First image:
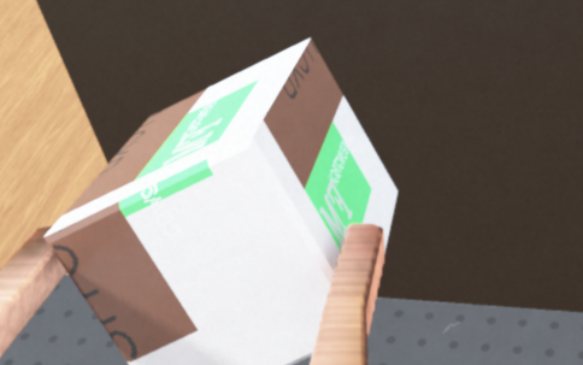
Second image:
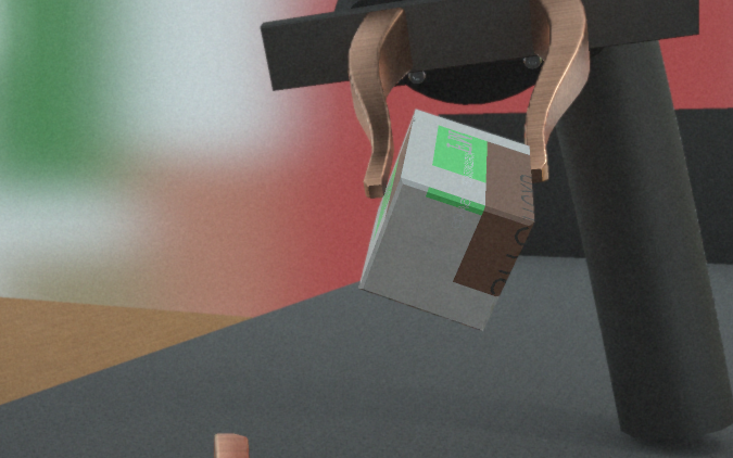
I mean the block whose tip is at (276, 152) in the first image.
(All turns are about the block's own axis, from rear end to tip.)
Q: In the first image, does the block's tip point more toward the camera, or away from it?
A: away
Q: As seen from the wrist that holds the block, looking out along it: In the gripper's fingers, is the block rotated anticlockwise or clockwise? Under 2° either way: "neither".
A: anticlockwise
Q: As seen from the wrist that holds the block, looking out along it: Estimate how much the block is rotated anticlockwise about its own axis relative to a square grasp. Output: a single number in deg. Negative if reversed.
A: 27
